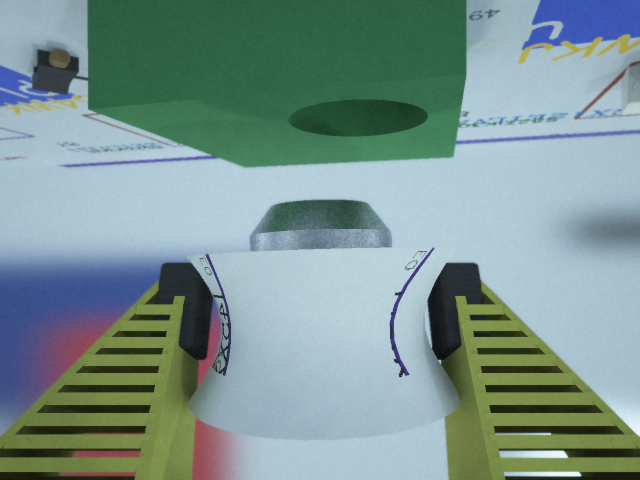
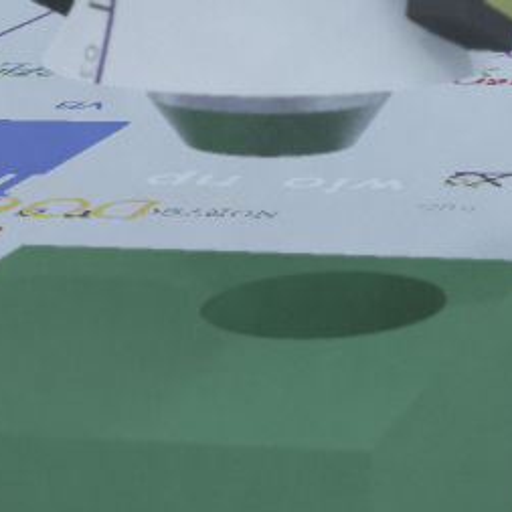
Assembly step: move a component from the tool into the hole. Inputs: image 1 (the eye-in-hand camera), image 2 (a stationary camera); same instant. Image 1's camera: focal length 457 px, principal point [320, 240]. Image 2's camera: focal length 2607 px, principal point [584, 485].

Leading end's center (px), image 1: [319, 206]
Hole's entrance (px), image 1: [357, 120]
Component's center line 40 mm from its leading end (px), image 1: [324, 386]
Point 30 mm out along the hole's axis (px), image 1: [357, 249]
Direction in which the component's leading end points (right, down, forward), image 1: [-0.03, -1.00, 0.06]
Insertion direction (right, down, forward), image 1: [0.00, -1.00, 0.00]
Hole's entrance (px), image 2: [324, 303]
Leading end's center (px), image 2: [270, 141]
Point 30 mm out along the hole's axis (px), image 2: [310, 75]
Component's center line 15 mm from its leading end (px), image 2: [268, 25]
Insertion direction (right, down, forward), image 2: [0.03, 0.94, 0.34]
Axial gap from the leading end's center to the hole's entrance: 20.2 mm
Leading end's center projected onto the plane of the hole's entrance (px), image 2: [280, 291]
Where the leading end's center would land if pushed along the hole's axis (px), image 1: [319, 117]
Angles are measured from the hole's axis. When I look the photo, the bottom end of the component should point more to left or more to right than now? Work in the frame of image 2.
right
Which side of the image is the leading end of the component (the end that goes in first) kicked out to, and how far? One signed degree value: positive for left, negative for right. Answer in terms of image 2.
3°
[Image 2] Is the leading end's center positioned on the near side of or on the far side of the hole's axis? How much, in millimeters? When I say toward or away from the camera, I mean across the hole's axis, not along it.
Far side, 7.5 mm
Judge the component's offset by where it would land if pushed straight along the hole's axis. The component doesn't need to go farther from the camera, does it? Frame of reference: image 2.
No, it doesn't.
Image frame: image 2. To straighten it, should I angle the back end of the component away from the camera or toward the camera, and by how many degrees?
Toward the camera, 2 degrees
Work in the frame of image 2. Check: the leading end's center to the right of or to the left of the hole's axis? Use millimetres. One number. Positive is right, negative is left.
-5.6
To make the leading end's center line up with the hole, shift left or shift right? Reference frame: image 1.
Right
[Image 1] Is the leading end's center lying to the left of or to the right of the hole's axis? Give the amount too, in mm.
Left, 8.7 mm
